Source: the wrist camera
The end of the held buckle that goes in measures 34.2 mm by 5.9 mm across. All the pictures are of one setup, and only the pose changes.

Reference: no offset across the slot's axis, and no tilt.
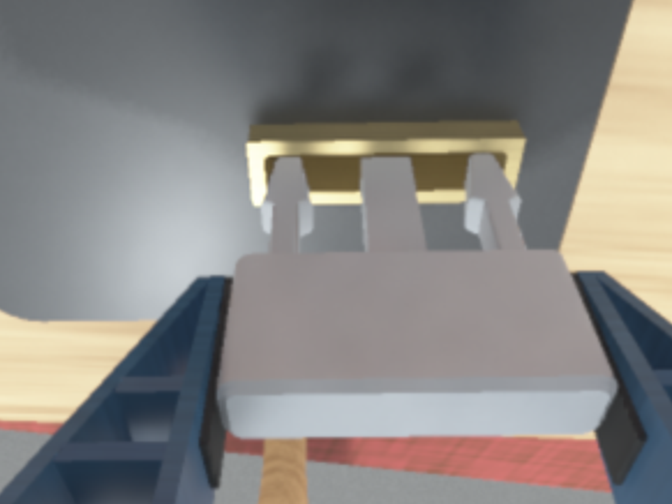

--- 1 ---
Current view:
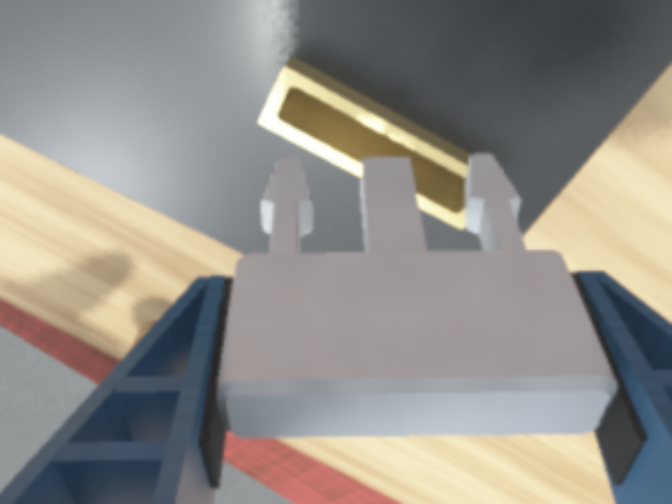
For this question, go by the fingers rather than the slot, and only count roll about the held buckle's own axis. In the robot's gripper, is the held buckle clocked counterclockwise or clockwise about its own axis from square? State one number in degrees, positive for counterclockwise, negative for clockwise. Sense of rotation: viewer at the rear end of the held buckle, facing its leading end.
0
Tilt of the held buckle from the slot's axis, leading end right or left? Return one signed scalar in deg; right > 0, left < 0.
-10
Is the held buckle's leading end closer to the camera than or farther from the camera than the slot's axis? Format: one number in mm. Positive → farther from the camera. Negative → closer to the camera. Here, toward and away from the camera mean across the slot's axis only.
-3.0
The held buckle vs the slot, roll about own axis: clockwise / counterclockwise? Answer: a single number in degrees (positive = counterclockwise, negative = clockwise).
+27
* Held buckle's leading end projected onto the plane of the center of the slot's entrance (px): (391, 137)
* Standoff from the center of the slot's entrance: 12.5 mm

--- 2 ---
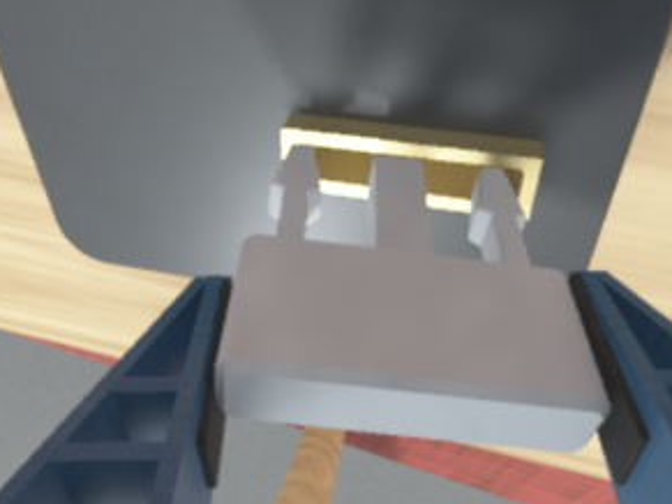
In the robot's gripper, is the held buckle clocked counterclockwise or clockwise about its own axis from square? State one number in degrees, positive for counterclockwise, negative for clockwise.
-8
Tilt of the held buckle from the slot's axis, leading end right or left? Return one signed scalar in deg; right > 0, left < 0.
-12
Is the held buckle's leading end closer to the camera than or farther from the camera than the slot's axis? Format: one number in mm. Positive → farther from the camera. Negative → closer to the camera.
-2.7
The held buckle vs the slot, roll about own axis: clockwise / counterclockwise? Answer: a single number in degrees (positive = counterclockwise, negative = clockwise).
-8
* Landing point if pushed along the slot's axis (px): (399, 156)
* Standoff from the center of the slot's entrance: 4.8 mm

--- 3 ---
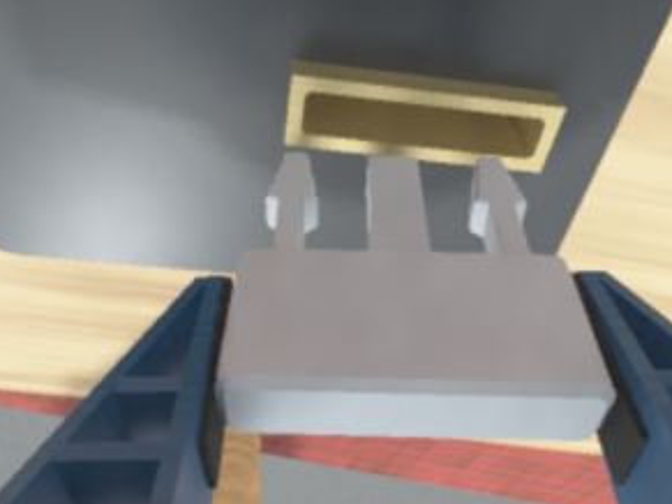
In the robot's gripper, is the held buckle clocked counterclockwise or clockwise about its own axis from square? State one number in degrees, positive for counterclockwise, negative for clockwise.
-1
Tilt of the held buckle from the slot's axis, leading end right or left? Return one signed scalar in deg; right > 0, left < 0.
+3
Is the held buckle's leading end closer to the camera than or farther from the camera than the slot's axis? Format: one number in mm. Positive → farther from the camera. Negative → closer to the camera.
+3.9
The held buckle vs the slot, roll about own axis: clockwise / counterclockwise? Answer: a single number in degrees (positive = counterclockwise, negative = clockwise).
+7
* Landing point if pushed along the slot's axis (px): (388, 160)
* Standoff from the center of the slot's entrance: 3.3 mm

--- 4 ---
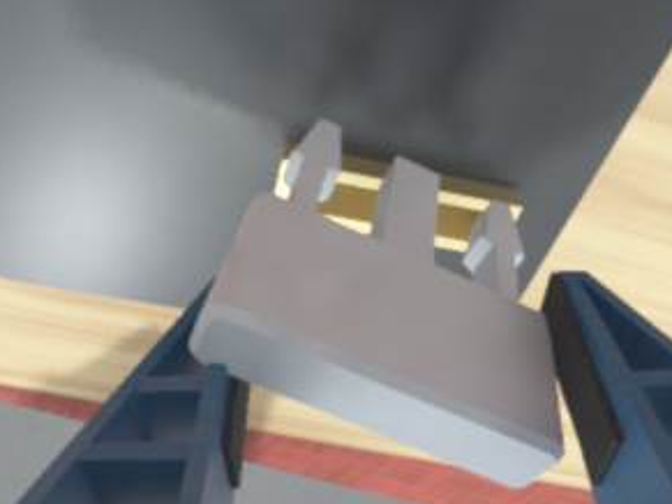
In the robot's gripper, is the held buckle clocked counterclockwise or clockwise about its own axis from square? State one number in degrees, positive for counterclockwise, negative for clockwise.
-23
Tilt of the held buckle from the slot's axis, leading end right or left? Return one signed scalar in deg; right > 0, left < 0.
+9
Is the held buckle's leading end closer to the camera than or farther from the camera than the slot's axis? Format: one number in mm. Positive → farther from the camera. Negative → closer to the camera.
-8.8
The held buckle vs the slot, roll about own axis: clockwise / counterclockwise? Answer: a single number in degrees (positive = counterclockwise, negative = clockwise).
-9
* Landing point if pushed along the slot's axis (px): (406, 162)
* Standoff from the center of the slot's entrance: 4.7 mm

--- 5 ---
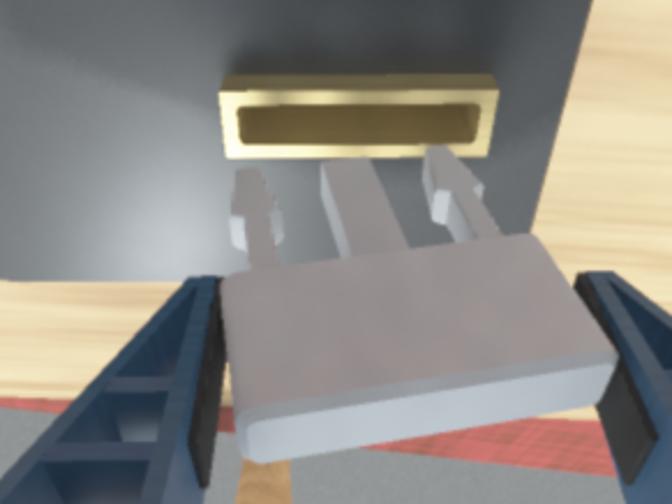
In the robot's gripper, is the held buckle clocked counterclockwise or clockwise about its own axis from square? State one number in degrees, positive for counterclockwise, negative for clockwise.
0
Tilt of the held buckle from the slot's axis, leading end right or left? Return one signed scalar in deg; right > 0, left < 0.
-11
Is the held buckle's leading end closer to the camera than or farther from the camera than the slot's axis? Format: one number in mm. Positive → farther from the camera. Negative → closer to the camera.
+5.0
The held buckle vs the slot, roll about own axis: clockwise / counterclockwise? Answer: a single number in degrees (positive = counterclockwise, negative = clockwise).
+1
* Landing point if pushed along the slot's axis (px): (342, 156)
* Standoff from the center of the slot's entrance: 4.9 mm

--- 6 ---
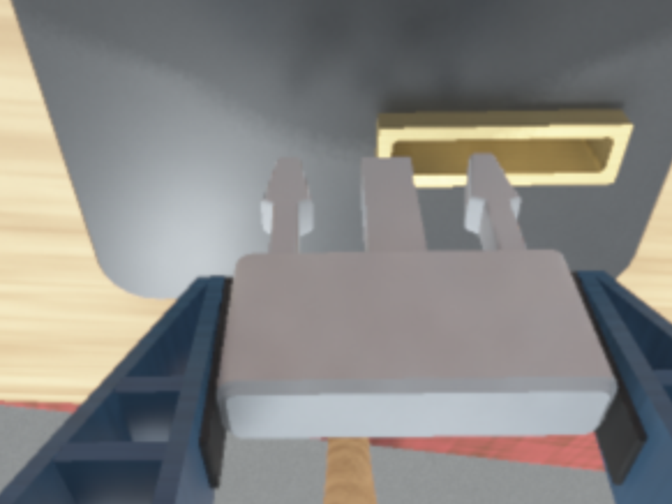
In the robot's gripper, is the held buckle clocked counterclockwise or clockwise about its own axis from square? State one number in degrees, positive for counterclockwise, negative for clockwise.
0
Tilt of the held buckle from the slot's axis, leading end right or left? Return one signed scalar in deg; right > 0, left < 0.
0
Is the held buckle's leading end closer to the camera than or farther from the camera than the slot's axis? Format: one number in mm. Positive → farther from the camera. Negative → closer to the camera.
-9.4
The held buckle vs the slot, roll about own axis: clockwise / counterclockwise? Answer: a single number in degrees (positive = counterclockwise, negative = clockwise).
0
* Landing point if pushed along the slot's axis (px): (380, 138)
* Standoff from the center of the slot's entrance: 9.7 mm

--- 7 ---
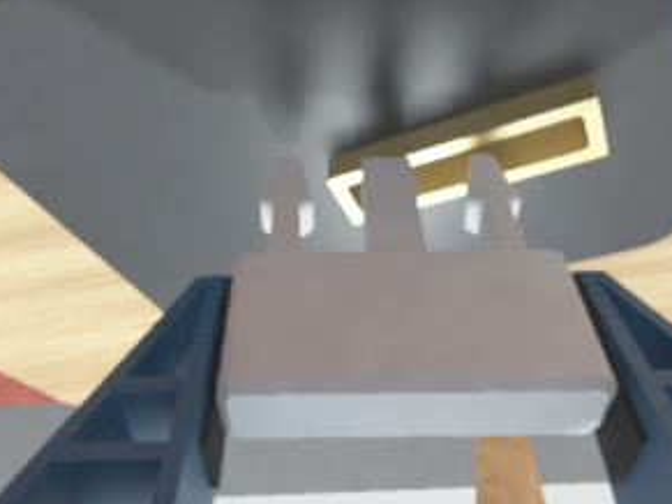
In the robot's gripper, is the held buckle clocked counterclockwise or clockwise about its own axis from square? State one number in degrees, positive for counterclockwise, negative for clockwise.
0
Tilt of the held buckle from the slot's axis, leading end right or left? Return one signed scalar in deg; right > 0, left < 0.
-5
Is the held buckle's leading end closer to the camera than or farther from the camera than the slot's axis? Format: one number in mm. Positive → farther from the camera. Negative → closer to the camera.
-1.9
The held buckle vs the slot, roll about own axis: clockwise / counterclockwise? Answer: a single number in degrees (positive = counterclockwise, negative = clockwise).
-25
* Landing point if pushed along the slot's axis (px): (384, 164)
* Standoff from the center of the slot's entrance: 1.9 mm
